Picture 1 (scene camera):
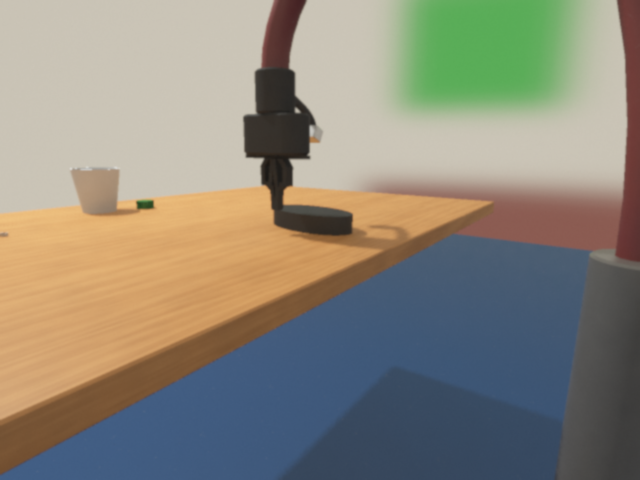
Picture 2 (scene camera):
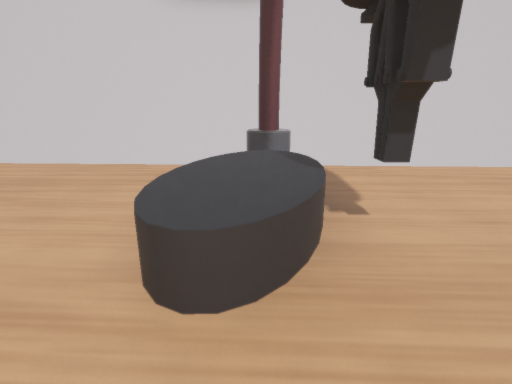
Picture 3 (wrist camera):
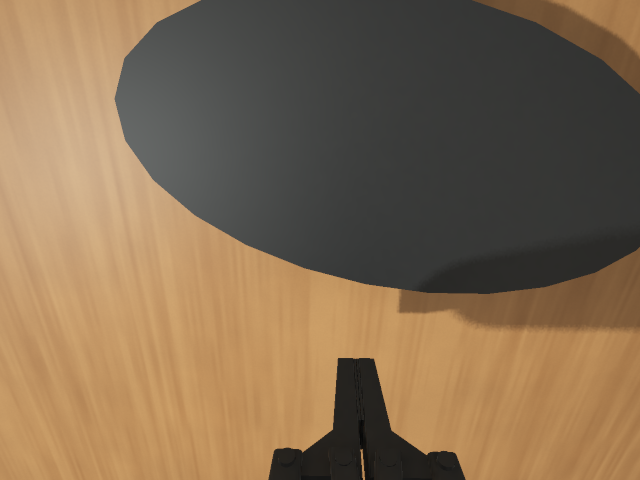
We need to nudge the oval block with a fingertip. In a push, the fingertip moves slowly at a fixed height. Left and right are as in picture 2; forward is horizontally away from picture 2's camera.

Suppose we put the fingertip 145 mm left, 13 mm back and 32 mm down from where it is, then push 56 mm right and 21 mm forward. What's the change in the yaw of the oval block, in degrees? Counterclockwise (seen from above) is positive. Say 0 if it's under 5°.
0
